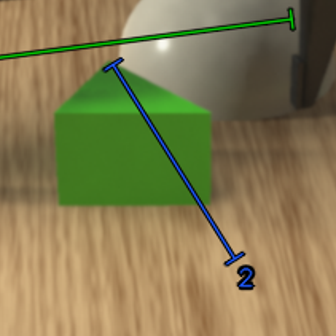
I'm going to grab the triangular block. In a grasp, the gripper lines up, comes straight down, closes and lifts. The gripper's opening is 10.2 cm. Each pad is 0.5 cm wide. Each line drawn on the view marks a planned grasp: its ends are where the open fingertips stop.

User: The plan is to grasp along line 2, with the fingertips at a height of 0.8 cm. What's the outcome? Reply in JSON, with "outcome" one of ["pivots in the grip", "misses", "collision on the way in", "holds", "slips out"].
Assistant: {"outcome": "holds"}
